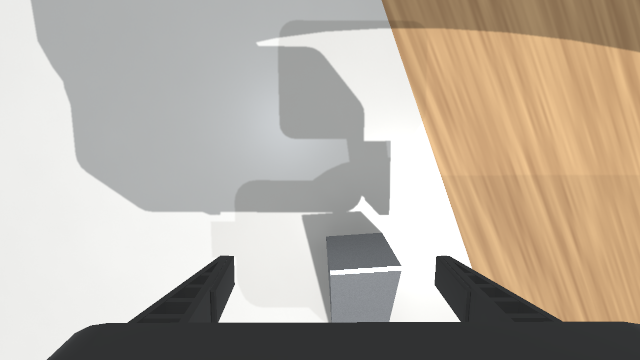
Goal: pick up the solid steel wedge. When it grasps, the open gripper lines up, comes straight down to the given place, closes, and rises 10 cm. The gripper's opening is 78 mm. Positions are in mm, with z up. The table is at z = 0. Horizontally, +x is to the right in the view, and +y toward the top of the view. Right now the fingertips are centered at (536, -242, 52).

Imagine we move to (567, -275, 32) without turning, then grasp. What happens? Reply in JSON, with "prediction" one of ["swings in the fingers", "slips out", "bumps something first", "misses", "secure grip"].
{"prediction": "misses"}
